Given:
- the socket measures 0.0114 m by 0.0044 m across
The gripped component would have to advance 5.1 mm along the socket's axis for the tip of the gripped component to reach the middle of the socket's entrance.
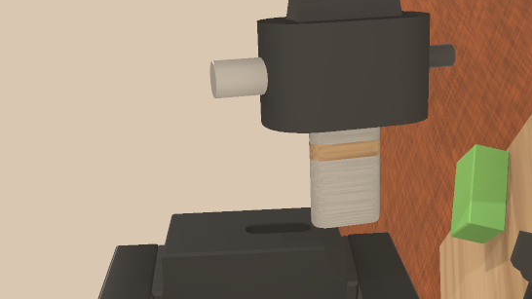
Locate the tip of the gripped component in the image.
(345, 221)
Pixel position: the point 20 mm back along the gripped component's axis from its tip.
(344, 97)
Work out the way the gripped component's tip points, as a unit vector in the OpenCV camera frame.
[0.04, 0.96, 0.26]
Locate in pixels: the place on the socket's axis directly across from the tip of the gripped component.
(277, 200)
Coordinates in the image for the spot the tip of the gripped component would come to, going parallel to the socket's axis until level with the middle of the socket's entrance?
(345, 250)
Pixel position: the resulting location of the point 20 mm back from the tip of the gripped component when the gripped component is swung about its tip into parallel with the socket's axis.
(344, 97)
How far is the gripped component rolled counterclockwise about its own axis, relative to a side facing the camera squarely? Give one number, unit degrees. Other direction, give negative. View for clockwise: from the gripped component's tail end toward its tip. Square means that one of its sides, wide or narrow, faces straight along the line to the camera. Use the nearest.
19
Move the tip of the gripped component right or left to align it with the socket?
left
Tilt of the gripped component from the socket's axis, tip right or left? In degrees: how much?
0 deg
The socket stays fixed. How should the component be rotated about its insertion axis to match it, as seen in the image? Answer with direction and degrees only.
clockwise 11 degrees
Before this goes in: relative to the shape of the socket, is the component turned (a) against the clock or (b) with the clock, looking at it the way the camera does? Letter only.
a
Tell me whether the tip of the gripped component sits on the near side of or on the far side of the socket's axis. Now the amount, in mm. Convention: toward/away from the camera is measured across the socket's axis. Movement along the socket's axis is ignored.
near side, 10.3 mm
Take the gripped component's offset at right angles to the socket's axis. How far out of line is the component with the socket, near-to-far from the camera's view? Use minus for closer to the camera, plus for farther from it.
-10.3 mm
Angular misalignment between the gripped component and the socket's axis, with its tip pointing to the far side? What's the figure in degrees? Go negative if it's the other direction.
-1
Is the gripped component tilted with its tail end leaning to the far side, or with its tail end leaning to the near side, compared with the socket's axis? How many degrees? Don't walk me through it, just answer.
far side, 1 deg
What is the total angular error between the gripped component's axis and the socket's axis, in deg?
1 deg
